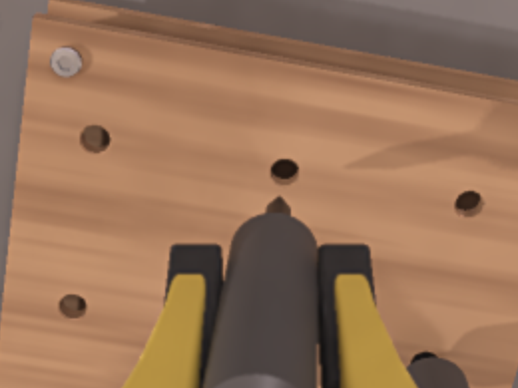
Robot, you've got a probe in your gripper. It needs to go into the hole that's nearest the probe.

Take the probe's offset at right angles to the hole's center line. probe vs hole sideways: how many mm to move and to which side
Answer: 0.9 mm, right
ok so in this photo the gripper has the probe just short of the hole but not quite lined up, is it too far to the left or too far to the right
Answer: too far to the left
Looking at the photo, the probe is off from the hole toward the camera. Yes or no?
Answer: No
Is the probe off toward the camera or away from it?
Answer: away
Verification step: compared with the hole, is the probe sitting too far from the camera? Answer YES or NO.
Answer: YES
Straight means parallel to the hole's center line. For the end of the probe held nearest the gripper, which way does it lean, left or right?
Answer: left
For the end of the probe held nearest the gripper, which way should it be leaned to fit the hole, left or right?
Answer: right
